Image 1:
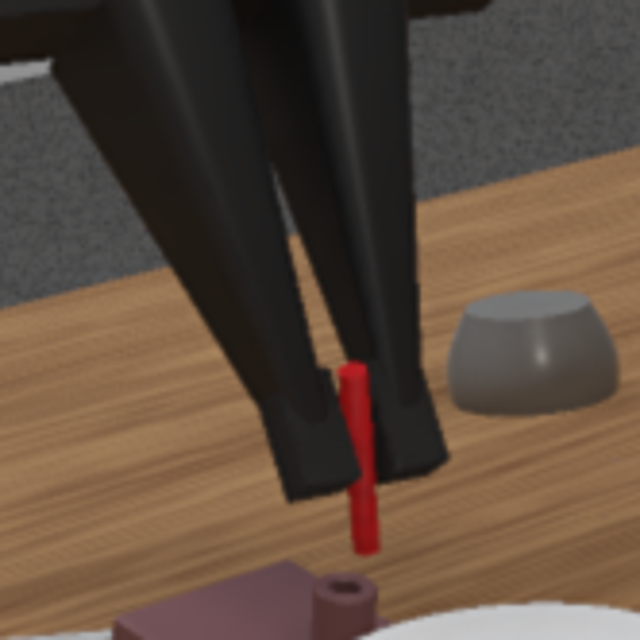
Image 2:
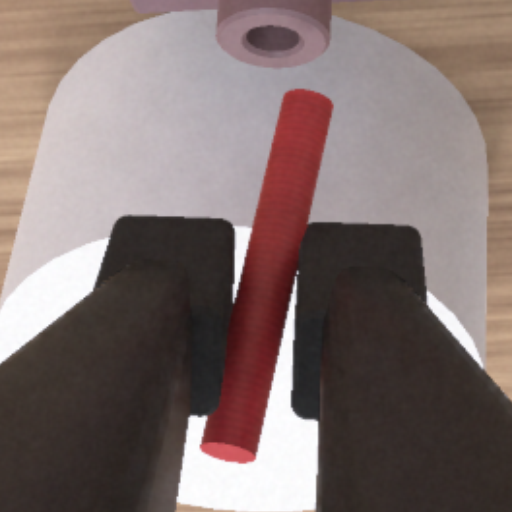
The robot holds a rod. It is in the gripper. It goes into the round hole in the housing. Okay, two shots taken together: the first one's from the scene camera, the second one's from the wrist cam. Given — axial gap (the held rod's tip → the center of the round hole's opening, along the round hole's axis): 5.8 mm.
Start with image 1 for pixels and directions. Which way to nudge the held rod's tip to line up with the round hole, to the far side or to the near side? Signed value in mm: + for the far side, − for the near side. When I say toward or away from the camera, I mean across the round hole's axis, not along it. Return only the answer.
-1.7
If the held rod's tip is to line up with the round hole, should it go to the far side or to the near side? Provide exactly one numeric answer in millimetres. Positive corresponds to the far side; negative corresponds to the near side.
-1.7
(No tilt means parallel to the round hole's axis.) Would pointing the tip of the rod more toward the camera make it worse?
No
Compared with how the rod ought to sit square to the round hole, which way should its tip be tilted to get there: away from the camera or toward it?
Toward it
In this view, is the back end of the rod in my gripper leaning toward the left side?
Yes
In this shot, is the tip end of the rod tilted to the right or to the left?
It's tilted to the right.
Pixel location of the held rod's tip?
(366, 548)
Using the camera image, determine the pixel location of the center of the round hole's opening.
(345, 585)
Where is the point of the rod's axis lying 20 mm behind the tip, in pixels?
(357, 434)
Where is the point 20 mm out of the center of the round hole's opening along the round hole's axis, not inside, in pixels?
(353, 468)
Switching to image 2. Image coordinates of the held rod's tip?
(308, 102)
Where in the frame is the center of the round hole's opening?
(272, 41)
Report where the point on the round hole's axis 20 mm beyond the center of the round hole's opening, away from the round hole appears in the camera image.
(260, 253)
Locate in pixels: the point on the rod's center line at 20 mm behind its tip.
(258, 319)
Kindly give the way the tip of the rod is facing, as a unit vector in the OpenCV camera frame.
[0.17, -0.83, 0.53]
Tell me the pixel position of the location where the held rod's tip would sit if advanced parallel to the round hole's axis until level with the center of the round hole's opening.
(310, 43)
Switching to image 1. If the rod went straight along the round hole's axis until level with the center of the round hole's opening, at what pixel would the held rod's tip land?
(364, 582)
